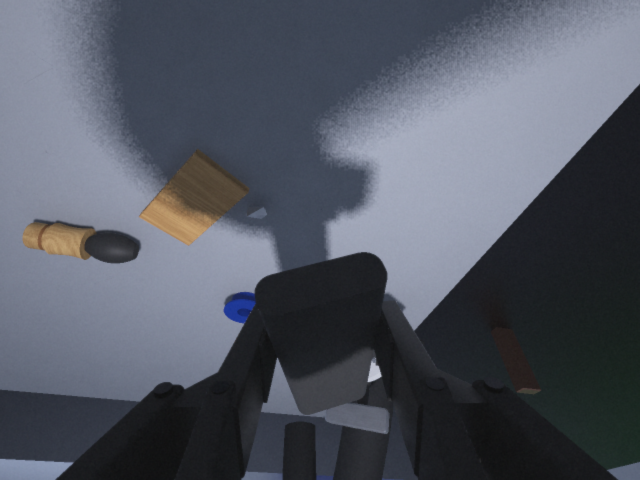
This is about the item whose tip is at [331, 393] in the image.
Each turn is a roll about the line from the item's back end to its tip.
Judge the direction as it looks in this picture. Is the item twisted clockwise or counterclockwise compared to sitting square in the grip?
counterclockwise
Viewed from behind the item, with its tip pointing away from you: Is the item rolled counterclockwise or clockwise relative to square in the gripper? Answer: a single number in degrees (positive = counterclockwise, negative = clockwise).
15
